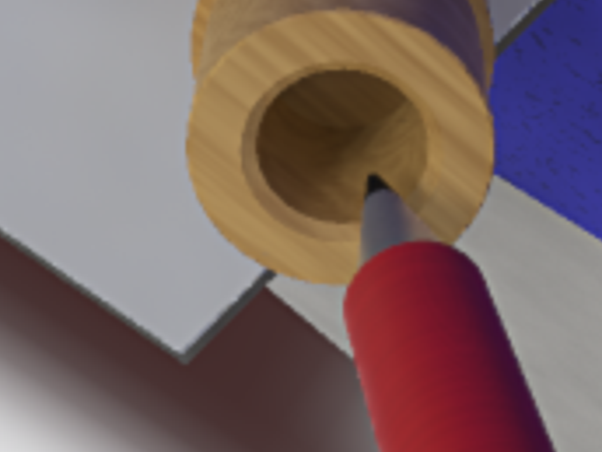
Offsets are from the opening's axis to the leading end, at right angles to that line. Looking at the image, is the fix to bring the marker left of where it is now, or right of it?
The fix is to bring it left.
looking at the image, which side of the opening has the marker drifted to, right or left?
right
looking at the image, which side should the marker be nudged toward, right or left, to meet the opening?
left
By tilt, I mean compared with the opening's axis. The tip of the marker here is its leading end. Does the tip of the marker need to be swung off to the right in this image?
Yes.
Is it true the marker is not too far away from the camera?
No
